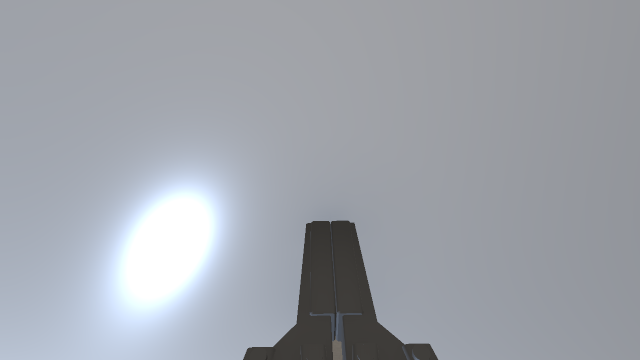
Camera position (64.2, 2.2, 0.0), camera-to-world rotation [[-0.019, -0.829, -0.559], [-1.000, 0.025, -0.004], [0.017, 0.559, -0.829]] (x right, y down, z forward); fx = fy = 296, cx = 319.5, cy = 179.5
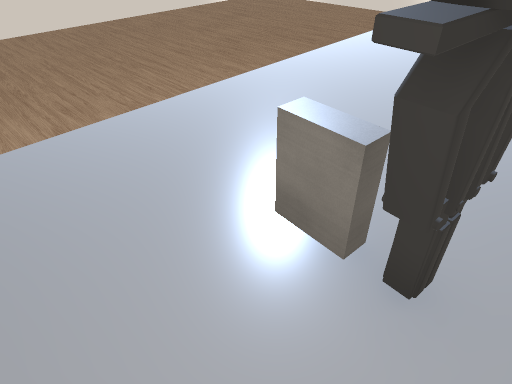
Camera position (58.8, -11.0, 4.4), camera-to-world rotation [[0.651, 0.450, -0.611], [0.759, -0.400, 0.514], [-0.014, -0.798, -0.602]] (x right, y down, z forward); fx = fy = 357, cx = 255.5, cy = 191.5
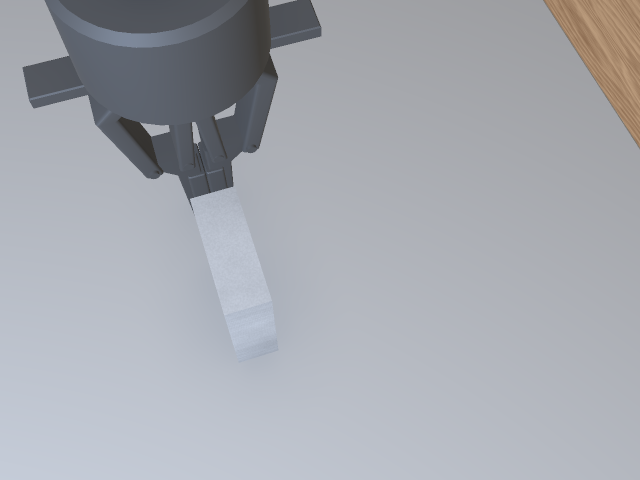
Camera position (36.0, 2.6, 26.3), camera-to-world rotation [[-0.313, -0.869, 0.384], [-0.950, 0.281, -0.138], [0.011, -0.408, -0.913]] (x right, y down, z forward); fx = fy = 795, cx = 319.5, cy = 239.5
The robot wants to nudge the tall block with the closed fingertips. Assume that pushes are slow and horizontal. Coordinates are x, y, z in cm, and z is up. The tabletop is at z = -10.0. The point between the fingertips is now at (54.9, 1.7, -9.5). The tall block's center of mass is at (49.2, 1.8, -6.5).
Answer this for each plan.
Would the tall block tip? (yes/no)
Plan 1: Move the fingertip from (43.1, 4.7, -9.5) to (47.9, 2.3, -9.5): no
